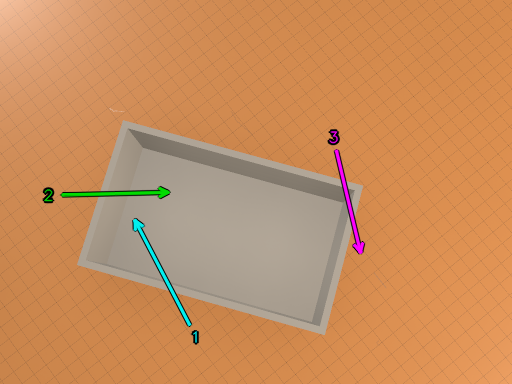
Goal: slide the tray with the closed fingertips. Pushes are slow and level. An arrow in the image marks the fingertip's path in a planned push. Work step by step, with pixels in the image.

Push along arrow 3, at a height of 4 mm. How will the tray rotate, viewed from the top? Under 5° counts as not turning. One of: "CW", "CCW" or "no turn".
Center of mass: (224, 230)
Path: (336, 150) to (360, 252)
Looking along the push, its line passes 84 mm left of the center of mass.
Pushing on the left turns it clockwise.
Answer: CW
